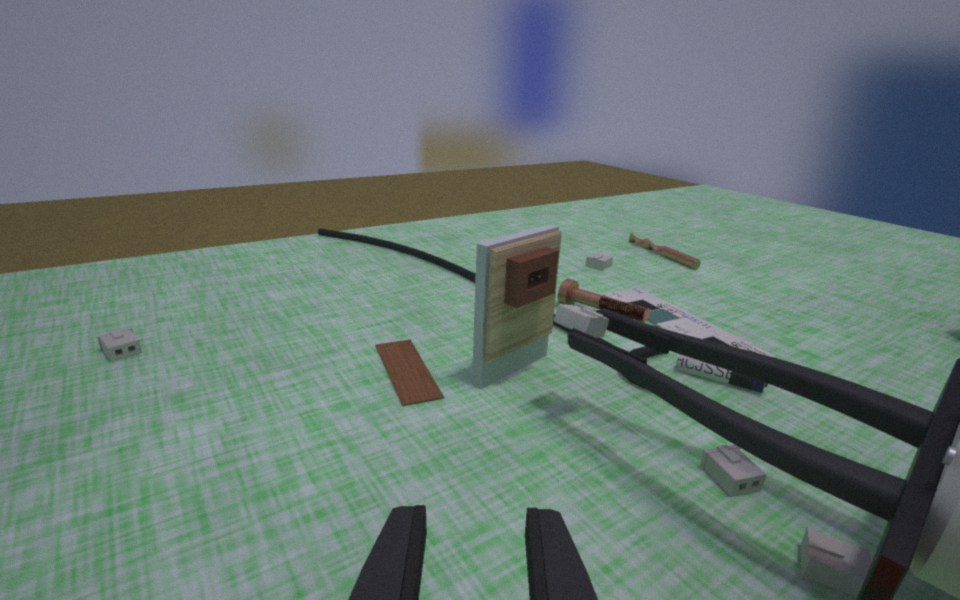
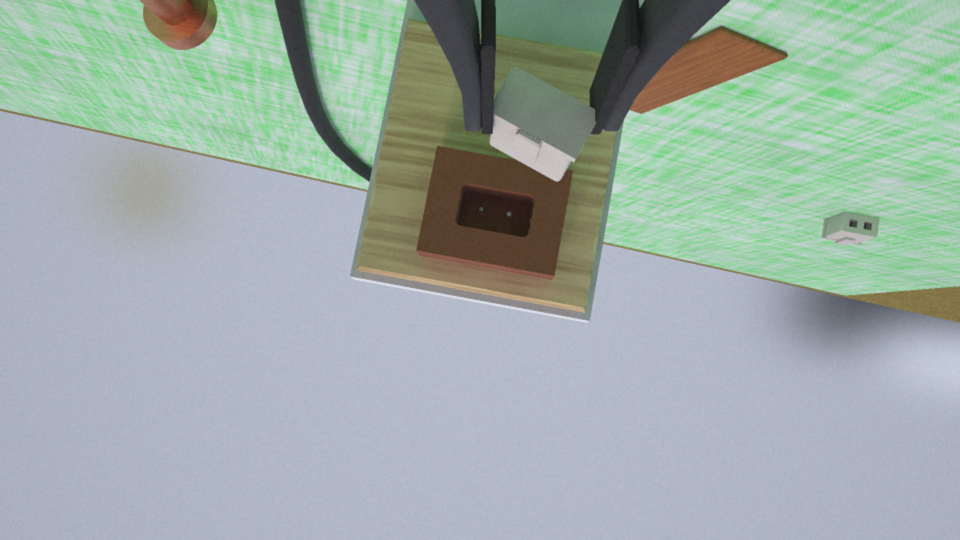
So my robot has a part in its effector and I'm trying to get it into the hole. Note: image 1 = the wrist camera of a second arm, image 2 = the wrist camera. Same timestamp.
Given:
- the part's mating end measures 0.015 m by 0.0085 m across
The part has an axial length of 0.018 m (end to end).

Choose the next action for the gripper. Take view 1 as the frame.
Tilt the part's back end 2° toward the top of the picture, pivoting on its leading end. Turn it 19° anticlockwise, as seen from its back end. Shift the part 11 mm toward the top of the picture and 1 mm further from the camera. Then slide it straight in.
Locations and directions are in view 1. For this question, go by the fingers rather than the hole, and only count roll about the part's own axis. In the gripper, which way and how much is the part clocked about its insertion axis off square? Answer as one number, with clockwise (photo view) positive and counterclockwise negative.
29°
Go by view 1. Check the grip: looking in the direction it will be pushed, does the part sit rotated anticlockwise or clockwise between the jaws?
It sits rotated clockwise between the jaws.
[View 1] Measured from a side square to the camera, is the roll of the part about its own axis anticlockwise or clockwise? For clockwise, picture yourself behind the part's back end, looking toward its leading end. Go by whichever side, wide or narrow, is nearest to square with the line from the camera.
anticlockwise
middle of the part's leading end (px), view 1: (564, 313)
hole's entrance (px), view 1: (538, 278)
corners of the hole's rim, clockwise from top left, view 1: (528, 273), (549, 266), (547, 283), (527, 291)
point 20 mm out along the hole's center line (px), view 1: (571, 290)
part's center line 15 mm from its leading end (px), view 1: (591, 325)
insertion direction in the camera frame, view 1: [-0.71, -0.30, 0.64]
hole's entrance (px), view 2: (495, 210)
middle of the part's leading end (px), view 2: (534, 144)
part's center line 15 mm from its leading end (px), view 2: (542, 117)
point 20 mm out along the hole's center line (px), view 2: (496, 189)
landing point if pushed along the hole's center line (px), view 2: (528, 172)
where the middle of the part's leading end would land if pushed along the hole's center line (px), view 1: (529, 299)
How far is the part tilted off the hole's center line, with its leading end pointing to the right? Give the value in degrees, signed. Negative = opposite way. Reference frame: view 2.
-2
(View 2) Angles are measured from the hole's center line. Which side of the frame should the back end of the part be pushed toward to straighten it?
Left
